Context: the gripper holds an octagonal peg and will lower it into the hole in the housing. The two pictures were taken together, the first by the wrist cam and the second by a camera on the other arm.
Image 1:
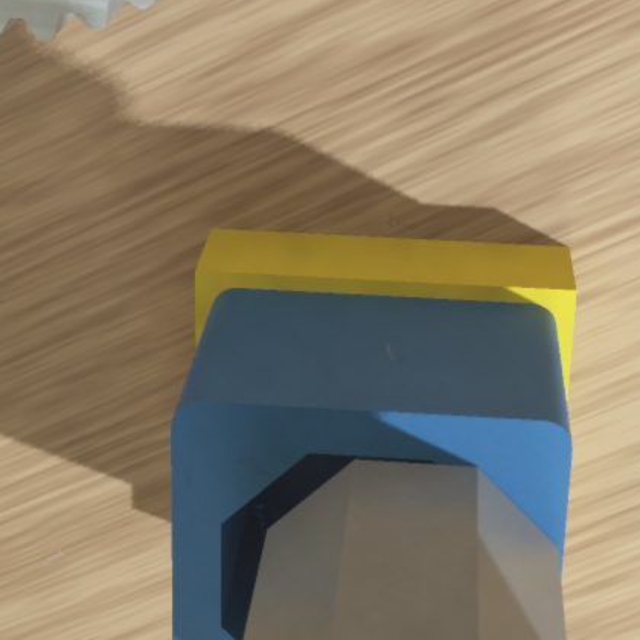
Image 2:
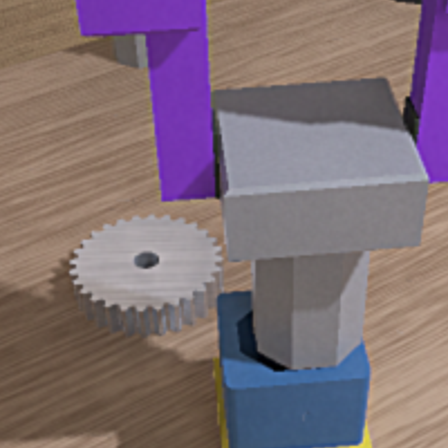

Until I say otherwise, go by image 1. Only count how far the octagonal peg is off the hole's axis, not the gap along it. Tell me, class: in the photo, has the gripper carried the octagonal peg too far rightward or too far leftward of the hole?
It has carried it too far rightward.
